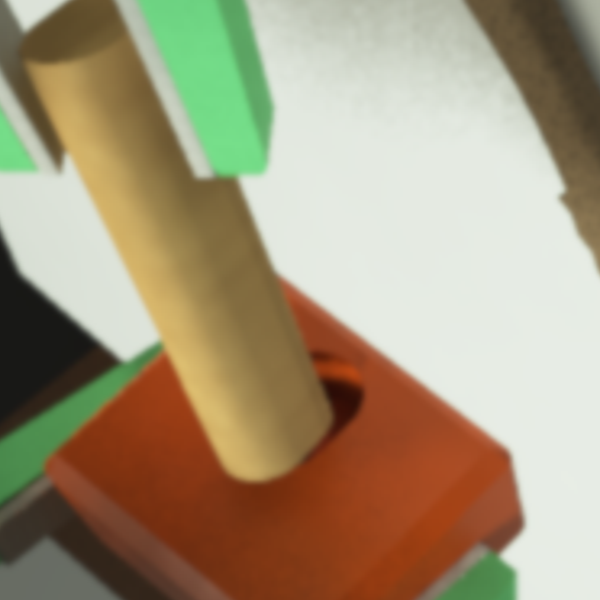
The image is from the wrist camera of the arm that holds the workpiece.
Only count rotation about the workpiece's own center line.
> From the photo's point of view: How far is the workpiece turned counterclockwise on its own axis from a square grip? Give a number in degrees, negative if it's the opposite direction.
-26
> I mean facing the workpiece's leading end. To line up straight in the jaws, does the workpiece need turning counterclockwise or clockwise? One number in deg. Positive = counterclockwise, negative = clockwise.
-26
